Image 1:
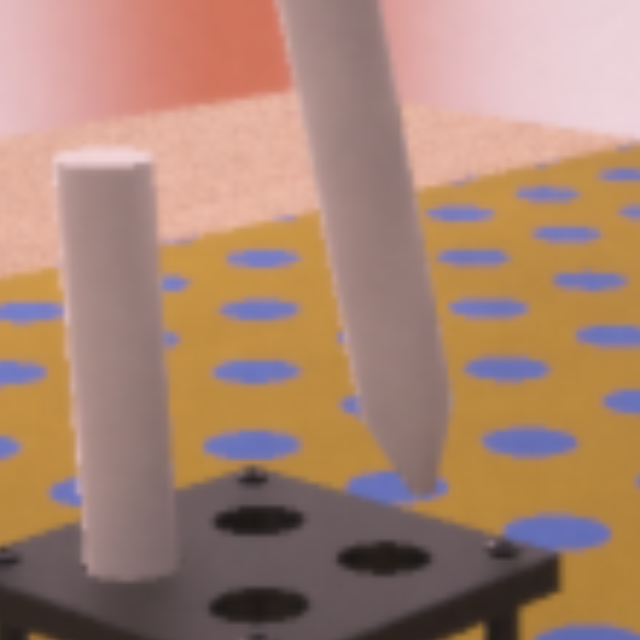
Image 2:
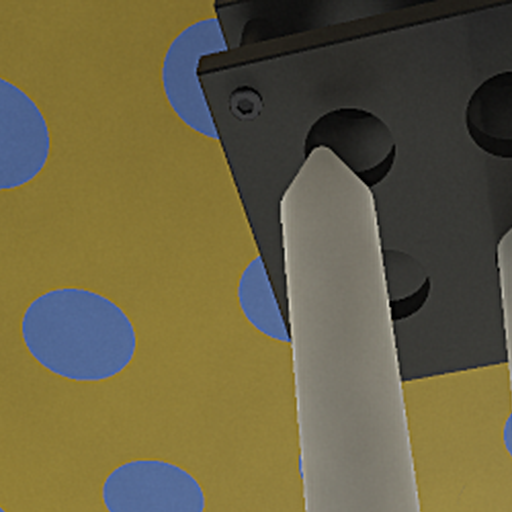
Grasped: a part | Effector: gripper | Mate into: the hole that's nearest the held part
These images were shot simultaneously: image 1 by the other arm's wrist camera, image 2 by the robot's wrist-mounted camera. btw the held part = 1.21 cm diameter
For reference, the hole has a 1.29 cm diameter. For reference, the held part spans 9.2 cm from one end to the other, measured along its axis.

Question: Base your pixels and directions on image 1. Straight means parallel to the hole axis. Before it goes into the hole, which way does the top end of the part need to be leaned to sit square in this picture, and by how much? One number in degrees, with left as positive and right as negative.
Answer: -11°

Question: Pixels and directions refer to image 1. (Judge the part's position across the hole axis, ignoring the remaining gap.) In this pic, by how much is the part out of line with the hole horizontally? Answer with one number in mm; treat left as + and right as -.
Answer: -5.2 mm

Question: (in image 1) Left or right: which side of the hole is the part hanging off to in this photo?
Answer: right

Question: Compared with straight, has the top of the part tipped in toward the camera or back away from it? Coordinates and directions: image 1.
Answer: It has tipped 4 degrees back away from the camera.

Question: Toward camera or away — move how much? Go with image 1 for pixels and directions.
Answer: 1.4 mm away from the camera.
